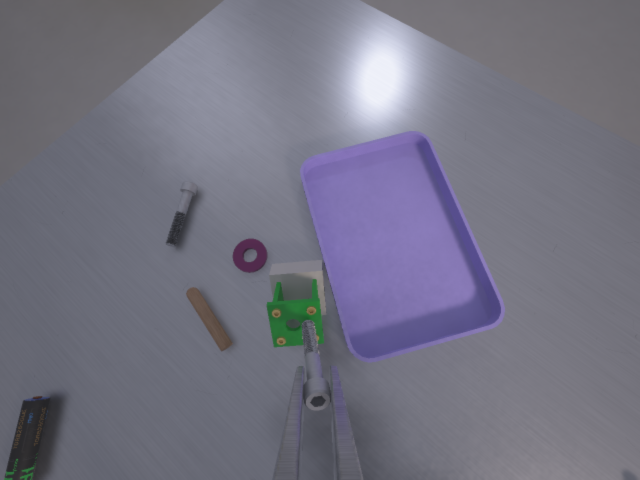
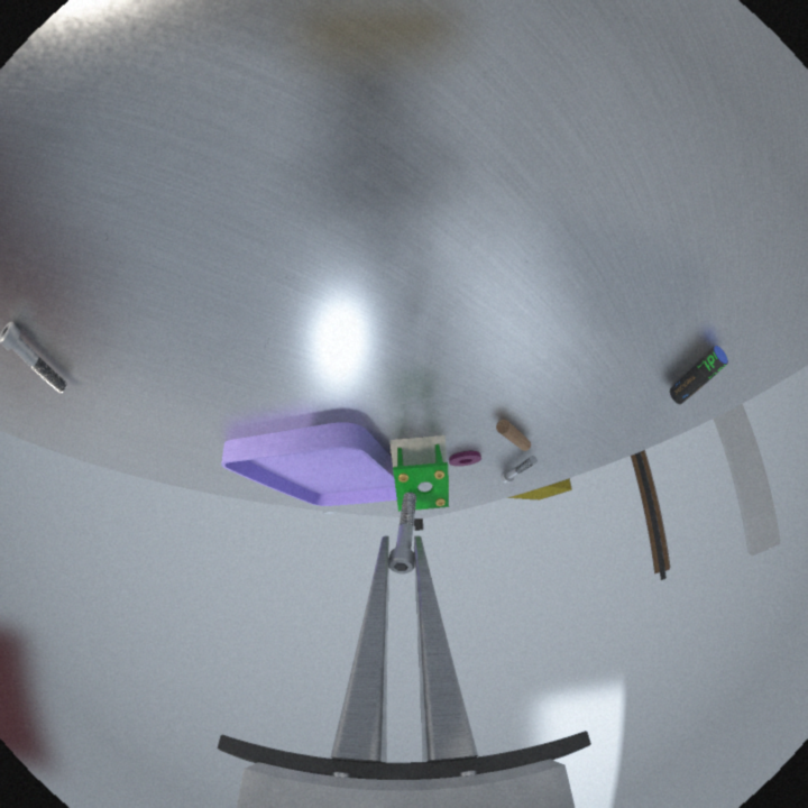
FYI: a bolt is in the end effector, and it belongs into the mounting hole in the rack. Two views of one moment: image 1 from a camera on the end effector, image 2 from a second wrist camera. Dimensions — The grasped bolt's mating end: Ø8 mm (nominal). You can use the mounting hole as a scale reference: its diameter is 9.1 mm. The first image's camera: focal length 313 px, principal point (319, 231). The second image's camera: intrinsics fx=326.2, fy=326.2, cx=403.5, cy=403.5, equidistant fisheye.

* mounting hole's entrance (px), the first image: (293, 325)
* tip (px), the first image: (308, 325)
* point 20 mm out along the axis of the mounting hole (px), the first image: (290, 349)
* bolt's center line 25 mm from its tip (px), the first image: (311, 354)
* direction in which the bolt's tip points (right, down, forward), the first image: [-0.12, -0.35, 0.93]
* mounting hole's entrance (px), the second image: (425, 488)
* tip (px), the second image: (409, 496)
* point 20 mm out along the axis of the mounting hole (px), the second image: (427, 510)
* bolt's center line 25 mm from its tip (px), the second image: (406, 525)
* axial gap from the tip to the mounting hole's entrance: 4 mm
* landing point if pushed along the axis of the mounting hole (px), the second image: (409, 493)
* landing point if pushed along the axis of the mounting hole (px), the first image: (308, 321)
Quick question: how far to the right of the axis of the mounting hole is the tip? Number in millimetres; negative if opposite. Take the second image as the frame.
-10
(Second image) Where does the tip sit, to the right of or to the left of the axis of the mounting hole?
left
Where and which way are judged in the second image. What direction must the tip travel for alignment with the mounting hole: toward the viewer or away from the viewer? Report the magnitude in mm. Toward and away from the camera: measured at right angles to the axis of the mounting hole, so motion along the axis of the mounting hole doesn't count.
2 mm toward
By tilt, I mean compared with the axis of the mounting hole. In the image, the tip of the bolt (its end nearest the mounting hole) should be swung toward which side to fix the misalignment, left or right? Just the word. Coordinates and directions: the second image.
left
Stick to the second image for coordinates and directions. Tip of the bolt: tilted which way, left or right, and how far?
6.0° to the right
